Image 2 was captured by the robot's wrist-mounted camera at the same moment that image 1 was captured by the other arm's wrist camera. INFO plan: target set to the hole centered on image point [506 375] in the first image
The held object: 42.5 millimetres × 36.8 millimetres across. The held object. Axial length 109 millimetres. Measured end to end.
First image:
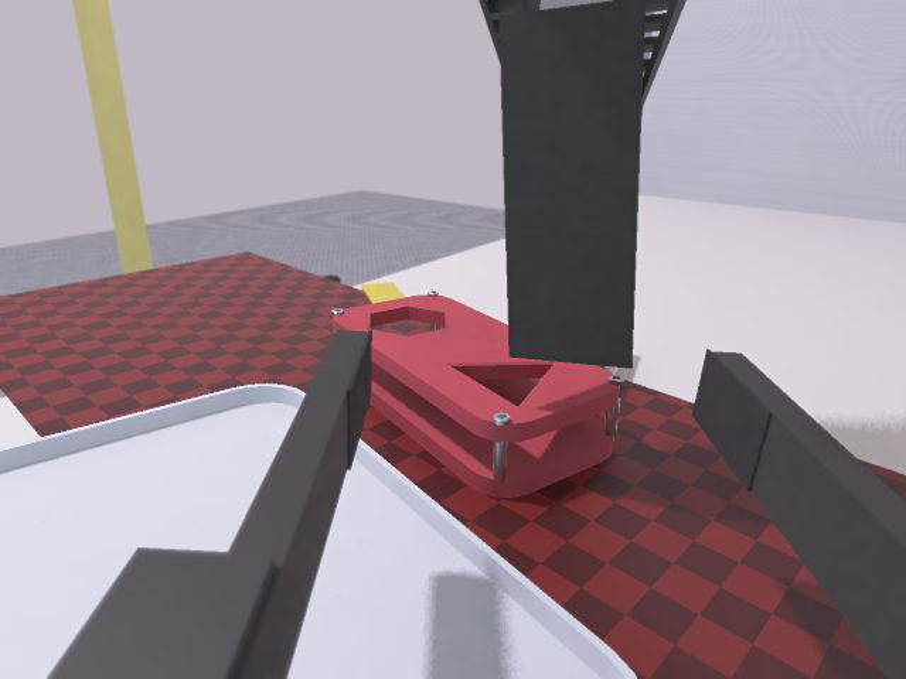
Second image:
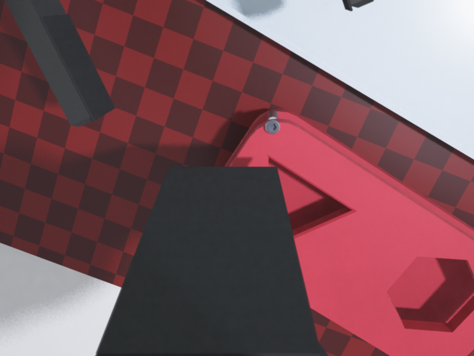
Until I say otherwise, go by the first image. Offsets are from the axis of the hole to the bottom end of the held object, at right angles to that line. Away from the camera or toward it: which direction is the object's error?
Toward the camera.
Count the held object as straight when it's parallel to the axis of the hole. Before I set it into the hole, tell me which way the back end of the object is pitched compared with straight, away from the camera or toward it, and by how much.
Away from the camera by 3°
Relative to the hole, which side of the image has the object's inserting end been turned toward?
Right
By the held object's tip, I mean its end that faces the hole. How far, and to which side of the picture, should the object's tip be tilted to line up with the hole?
4° to the left
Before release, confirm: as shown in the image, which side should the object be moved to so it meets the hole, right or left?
Left
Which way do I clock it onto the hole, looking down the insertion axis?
Clockwise
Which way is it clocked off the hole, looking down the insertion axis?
Counterclockwise
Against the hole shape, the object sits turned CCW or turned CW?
CCW
